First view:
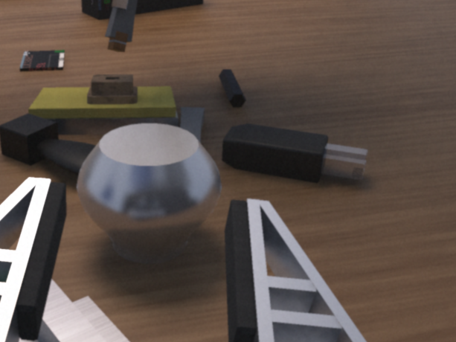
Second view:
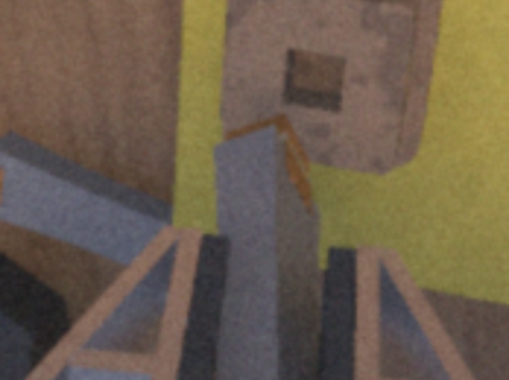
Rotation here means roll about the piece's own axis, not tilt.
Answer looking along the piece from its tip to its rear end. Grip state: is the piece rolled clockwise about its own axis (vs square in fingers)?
Yes
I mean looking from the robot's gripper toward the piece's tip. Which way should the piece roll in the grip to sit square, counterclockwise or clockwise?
Clockwise
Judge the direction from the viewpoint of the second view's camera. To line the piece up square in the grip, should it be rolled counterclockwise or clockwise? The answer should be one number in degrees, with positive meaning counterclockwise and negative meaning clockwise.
-27
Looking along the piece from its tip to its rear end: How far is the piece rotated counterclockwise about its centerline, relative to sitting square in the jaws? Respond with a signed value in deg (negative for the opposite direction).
-27
